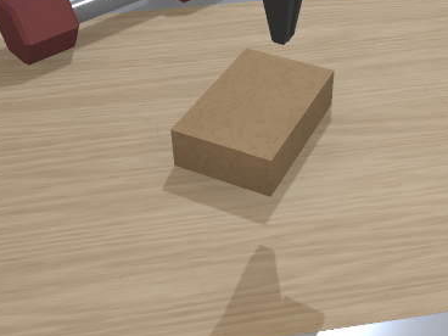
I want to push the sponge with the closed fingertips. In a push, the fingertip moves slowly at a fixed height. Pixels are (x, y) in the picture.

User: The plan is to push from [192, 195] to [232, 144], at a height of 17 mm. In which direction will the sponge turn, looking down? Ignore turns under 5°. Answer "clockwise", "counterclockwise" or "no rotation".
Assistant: no rotation
